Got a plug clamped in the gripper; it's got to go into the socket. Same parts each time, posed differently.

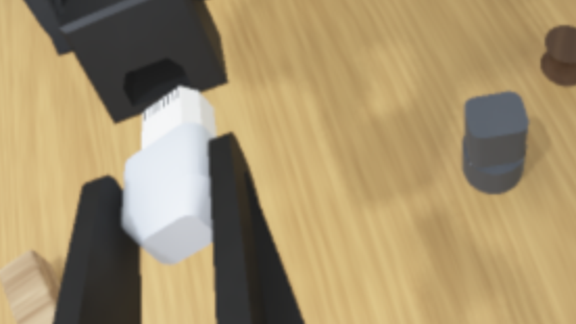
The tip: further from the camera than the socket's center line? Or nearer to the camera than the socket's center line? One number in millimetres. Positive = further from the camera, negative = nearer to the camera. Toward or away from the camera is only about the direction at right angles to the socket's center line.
-2
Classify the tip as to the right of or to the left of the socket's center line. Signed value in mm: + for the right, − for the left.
+4
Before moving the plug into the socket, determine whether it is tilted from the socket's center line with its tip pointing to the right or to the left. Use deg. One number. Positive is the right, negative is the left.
0
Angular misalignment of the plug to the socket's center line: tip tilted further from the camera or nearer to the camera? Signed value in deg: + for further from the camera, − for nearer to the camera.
0
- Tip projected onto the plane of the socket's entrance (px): x=172, y=72
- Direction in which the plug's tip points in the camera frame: [0.03, -0.66, 0.75]

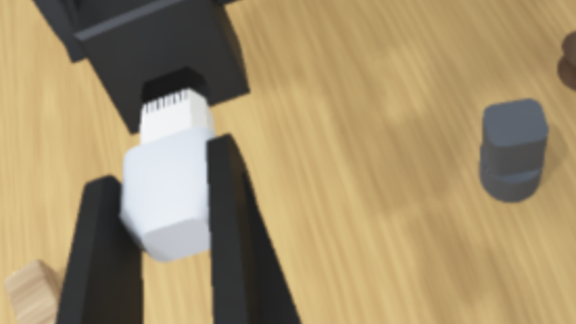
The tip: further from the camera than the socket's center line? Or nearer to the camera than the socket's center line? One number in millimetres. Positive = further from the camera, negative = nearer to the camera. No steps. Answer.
0
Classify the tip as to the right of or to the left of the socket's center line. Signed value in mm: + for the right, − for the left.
0
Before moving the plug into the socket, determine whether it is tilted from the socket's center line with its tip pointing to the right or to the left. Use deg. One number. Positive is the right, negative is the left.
0
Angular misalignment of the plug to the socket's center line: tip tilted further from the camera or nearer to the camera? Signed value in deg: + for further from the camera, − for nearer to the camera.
0
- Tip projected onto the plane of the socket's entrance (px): x=173, y=90
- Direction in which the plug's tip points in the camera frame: [0.03, -0.66, 0.75]

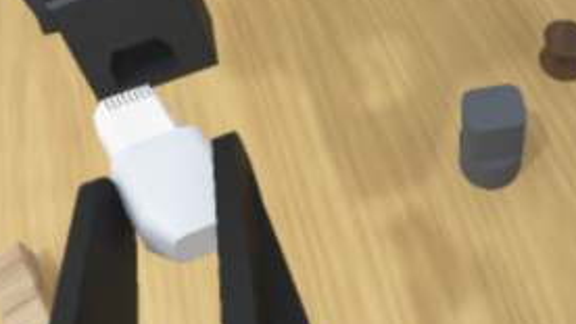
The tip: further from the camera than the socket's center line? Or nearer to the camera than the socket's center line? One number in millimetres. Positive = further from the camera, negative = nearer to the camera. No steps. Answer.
+3
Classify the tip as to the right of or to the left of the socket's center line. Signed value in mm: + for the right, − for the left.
-3
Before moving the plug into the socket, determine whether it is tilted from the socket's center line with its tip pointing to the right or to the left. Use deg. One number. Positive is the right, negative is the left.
-22
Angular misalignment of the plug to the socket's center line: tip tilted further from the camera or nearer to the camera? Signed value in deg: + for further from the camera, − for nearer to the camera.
-5
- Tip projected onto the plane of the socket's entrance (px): x=128, y=70
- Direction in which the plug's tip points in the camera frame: [-0.36, -0.68, 0.64]

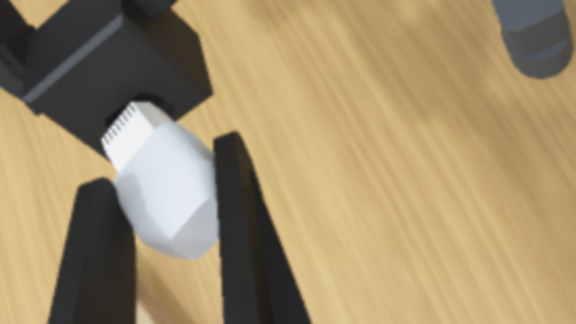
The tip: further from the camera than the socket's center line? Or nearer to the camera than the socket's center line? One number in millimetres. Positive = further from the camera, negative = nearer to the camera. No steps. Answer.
-1
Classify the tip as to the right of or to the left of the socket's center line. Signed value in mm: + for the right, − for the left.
-1
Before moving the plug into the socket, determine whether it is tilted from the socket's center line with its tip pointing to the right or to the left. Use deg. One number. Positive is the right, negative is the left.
-16
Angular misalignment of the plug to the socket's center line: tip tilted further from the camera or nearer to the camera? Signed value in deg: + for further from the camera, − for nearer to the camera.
+13
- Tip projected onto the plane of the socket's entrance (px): x=129, y=115
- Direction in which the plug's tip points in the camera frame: [-0.32, -0.52, 0.80]

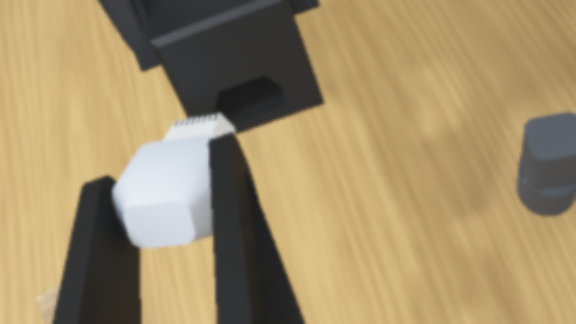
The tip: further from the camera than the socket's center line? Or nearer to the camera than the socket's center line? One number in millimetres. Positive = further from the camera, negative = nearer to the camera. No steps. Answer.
+3
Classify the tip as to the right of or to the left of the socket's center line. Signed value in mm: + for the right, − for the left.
-11
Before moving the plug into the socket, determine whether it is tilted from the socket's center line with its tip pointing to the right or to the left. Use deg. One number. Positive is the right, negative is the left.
+12
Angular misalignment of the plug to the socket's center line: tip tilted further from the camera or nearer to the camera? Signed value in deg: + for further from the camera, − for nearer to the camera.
+13
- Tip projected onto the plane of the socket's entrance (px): x=200, y=121
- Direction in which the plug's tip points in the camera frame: [0.27, -0.47, 0.84]

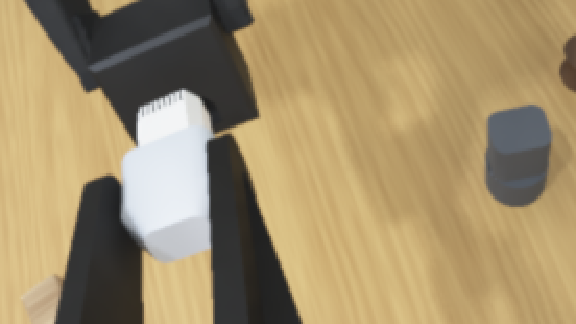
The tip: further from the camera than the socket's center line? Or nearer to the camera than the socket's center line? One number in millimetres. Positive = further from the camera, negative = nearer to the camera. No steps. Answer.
-8
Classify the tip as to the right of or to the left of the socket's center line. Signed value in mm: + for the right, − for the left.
-3
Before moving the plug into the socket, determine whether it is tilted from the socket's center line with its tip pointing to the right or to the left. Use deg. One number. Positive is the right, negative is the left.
-1
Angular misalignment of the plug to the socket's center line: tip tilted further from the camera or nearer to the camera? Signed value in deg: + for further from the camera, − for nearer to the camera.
0
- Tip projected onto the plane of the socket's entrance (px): x=169, y=90
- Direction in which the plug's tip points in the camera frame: [-0.01, -0.65, 0.76]

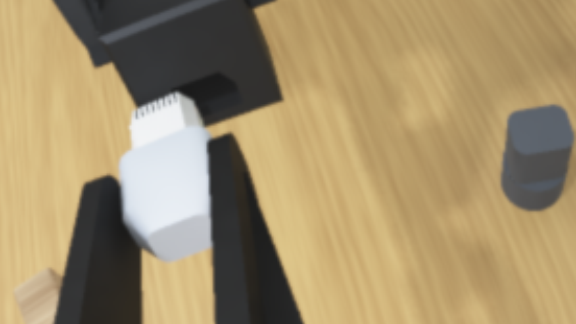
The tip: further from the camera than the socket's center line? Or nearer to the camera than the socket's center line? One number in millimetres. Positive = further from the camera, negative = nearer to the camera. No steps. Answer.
+4
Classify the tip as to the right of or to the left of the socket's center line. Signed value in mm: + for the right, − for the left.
-9
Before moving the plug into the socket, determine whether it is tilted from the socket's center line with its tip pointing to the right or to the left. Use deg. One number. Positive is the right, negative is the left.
-5
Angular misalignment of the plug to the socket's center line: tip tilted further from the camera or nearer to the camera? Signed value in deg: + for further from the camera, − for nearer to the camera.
+2
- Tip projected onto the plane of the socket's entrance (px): x=162, y=114
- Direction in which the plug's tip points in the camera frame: [-0.06, -0.63, 0.78]

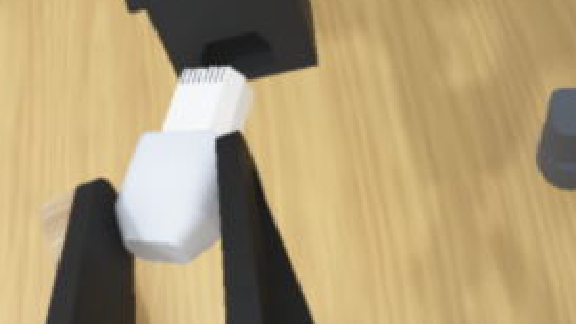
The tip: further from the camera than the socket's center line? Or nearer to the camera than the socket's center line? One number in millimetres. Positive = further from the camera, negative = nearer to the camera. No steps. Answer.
+3
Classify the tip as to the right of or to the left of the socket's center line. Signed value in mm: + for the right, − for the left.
-4
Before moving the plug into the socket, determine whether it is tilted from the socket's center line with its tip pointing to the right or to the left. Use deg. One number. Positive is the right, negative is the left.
+12
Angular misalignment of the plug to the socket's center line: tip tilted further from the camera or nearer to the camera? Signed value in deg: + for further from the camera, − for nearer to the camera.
-14
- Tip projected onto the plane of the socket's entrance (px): x=215, y=65
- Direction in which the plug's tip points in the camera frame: [0.31, -0.85, 0.42]
